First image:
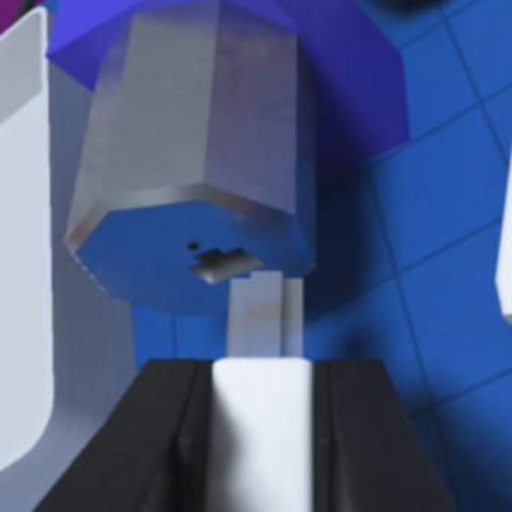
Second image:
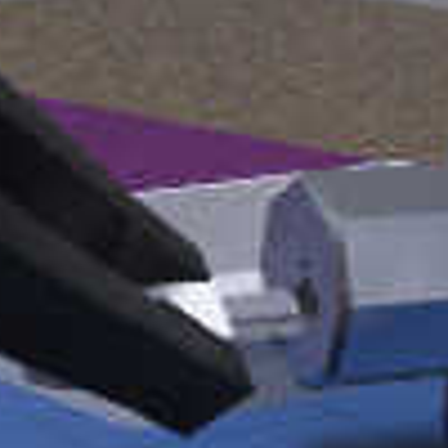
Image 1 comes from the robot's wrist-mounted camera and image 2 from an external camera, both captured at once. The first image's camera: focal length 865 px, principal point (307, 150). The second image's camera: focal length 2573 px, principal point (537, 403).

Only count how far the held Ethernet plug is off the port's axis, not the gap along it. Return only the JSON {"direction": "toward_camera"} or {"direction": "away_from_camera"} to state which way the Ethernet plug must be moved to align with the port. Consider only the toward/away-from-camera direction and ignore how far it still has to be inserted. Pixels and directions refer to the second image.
{"direction": "away_from_camera"}
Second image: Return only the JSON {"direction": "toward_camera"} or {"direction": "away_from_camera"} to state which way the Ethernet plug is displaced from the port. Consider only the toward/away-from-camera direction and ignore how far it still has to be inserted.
{"direction": "toward_camera"}
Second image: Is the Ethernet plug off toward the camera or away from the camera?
toward the camera
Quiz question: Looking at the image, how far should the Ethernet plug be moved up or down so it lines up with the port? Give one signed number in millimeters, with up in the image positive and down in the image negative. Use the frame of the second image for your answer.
+2.8 mm
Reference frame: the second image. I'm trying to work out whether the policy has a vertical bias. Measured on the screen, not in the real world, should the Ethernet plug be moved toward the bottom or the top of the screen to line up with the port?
Top
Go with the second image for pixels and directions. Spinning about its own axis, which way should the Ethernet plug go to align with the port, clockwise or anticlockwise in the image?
It should go anticlockwise.
